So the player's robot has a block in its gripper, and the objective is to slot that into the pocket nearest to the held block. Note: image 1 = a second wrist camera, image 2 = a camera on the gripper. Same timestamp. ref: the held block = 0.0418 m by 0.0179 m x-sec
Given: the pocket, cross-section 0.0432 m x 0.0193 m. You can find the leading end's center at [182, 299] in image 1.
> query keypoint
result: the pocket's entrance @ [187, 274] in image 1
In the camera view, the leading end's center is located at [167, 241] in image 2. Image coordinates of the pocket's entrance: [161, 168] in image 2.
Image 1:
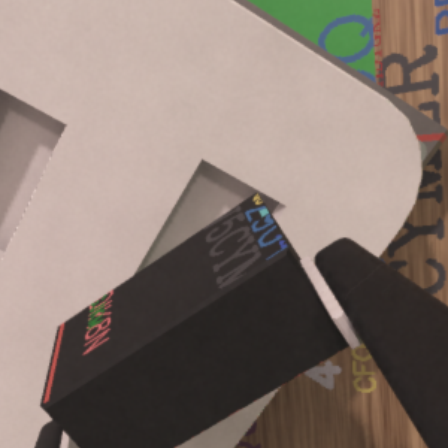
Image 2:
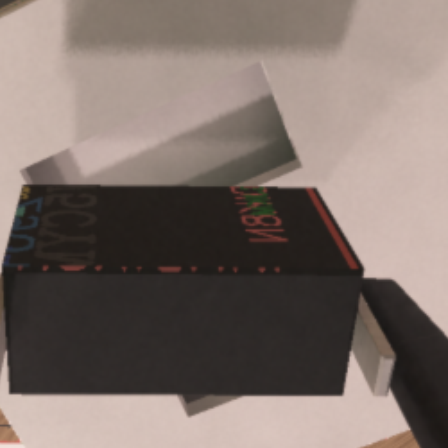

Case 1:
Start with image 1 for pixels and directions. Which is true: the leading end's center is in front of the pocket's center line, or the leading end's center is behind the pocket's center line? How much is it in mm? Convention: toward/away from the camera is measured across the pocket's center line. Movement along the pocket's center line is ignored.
4.4 mm in front

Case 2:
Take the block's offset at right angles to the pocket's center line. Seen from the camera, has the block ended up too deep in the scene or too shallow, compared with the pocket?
Too shallow

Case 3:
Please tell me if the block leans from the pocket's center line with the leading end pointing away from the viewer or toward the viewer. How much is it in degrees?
2 deg away

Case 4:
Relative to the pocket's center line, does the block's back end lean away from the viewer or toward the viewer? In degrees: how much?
2 deg toward

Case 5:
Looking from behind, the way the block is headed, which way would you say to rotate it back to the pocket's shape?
Counterclockwise.

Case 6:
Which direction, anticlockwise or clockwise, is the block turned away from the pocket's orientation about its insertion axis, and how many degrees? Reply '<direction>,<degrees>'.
clockwise,25

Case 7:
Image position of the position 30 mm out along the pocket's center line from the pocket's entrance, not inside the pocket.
[202, 347]

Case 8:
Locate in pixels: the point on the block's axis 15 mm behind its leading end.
[187, 338]

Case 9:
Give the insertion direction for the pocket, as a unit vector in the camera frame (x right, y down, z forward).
[-0.03, -0.50, 0.87]

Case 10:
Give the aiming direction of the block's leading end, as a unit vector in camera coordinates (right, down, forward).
[-0.02, -0.47, 0.88]

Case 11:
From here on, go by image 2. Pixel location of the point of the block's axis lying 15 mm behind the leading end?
[173, 288]

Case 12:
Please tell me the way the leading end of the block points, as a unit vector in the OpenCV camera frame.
[-0.02, -0.47, 0.88]

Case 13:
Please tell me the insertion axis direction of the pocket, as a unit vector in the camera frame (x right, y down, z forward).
[-0.02, -0.44, 0.90]

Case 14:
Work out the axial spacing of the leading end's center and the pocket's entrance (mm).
19.7

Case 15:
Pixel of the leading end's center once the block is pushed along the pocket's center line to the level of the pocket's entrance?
[159, 196]

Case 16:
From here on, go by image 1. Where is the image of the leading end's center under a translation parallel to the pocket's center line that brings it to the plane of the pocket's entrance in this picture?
[174, 256]
